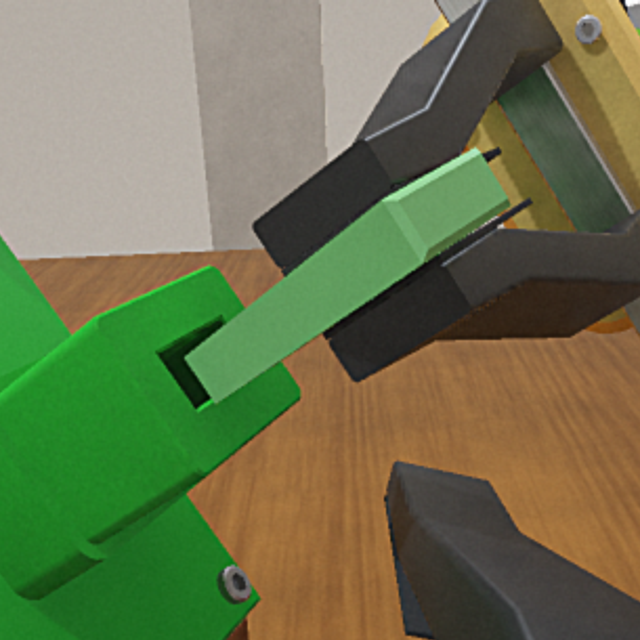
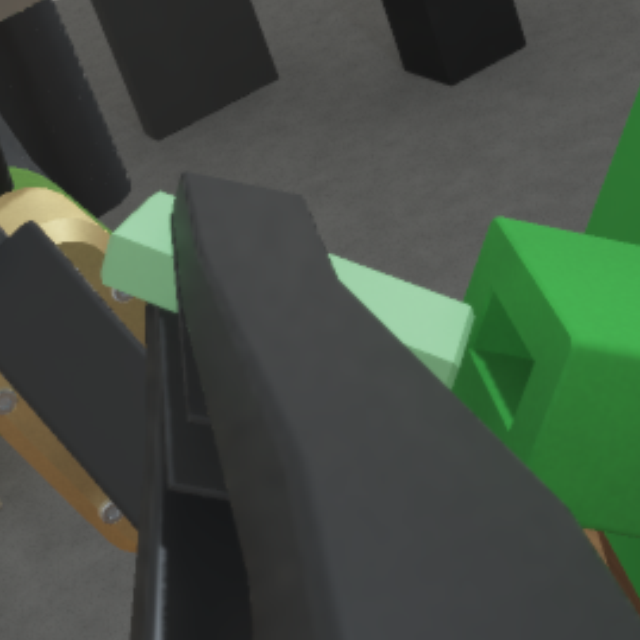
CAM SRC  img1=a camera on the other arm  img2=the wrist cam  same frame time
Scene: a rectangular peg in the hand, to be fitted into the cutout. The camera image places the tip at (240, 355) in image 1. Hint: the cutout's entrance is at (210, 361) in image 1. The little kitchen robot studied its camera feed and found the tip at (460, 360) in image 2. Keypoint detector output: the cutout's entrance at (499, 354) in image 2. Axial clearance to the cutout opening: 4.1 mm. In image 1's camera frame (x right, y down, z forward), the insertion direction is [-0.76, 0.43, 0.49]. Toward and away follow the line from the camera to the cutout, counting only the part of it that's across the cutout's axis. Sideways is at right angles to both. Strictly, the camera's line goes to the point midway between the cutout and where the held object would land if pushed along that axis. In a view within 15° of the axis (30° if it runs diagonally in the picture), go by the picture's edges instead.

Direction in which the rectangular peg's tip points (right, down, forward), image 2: [0.92, 0.32, -0.24]
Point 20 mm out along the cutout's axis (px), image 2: (329, 321)
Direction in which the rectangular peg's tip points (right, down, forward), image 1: [-0.57, 0.25, 0.78]
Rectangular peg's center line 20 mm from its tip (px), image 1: (328, 291)
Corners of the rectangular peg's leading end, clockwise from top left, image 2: (474, 316), (459, 368), (444, 407), (461, 353)
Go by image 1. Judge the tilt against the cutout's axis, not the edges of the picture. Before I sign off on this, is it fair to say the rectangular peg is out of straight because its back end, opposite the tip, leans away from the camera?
No
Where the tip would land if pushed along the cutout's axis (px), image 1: (217, 371)
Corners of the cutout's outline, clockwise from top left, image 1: (158, 353), (221, 317), (256, 367), (197, 408)
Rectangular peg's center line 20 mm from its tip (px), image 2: (293, 297)
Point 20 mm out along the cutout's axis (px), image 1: (327, 277)
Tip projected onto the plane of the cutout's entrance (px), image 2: (494, 366)
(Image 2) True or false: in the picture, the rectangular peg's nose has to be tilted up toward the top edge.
True
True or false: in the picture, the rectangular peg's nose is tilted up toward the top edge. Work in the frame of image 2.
False
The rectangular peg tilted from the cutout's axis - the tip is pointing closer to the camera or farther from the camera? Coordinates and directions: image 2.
Closer
